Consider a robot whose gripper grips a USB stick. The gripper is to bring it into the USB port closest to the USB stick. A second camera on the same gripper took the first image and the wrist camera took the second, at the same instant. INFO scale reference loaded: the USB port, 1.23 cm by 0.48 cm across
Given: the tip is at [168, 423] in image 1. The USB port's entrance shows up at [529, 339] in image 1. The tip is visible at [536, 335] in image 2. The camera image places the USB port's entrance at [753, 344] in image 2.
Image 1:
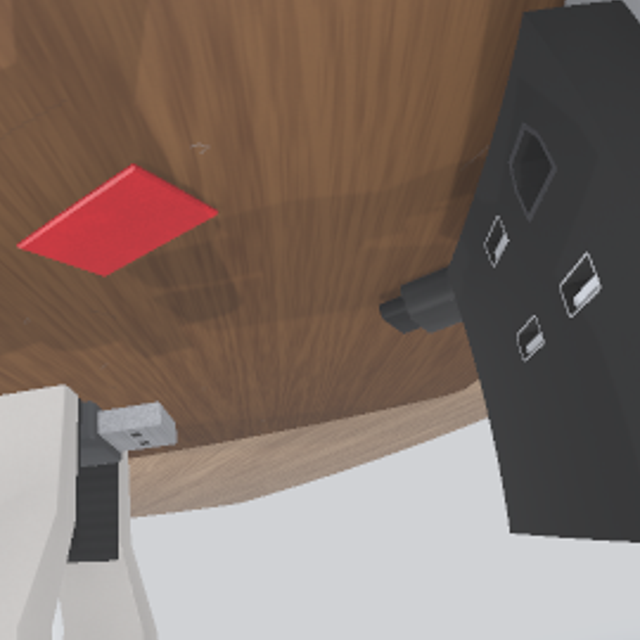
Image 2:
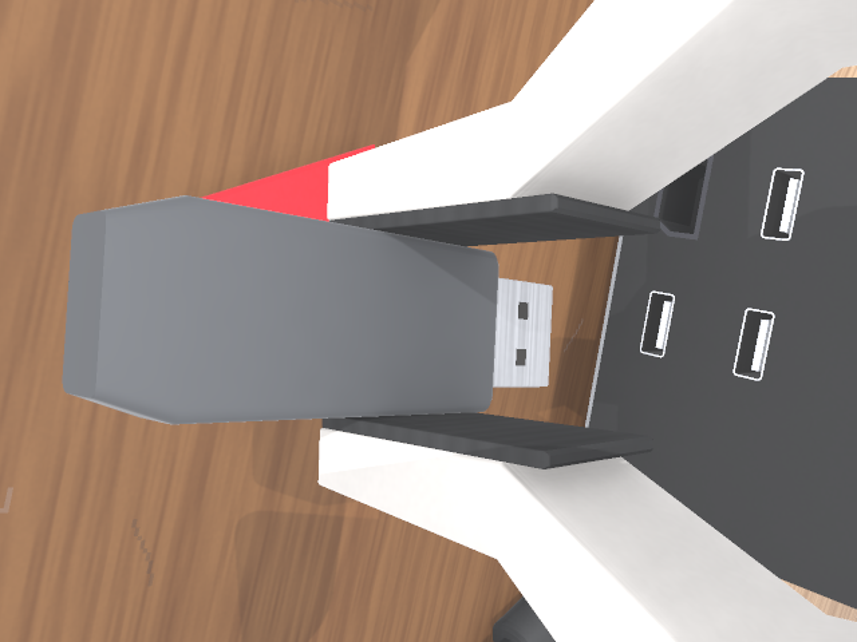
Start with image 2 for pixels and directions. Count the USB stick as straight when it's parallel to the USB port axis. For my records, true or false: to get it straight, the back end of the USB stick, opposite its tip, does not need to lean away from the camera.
True
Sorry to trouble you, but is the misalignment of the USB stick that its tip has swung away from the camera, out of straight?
No
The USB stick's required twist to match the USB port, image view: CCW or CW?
CW
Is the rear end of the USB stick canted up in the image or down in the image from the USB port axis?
up
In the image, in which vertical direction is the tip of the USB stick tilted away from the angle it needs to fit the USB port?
Down
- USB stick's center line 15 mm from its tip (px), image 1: [94, 434]
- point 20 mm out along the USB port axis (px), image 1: [433, 364]
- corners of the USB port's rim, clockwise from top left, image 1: [535, 316], [543, 342], [523, 360], [516, 336]
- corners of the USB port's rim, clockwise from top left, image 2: [747, 309], [773, 314], [759, 379], [734, 373]
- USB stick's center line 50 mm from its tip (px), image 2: [135, 307]
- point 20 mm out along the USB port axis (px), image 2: [708, 344]
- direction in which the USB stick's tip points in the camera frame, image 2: [0.70, 0.06, 0.71]
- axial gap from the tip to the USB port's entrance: 0.0705 m
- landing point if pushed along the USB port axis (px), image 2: [755, 337]
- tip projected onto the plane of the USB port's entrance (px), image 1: [531, 337]
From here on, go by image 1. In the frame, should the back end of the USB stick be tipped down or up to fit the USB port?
down
